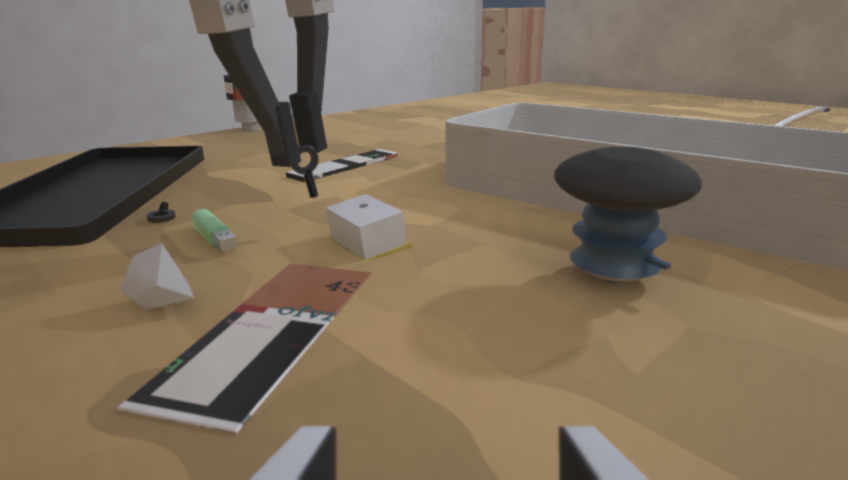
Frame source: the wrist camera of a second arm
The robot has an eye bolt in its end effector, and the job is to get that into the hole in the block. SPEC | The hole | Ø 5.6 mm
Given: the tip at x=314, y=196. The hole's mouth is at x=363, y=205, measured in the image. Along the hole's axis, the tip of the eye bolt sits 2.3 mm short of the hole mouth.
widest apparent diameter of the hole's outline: 11 px
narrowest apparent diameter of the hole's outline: 4 px
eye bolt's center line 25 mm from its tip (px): x=302, y=152
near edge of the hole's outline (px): x=363, y=207
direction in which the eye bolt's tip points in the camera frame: [0.15, 0.86, 0.50]
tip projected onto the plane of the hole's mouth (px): x=314, y=200

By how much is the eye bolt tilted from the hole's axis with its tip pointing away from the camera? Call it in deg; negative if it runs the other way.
4

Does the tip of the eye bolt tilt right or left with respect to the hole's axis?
right

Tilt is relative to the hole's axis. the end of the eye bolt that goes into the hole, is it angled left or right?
right

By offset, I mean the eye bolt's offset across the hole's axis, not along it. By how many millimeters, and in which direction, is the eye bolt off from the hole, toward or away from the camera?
19.8 mm away from the camera

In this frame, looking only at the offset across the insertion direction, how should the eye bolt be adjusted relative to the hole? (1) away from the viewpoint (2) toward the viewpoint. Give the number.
2
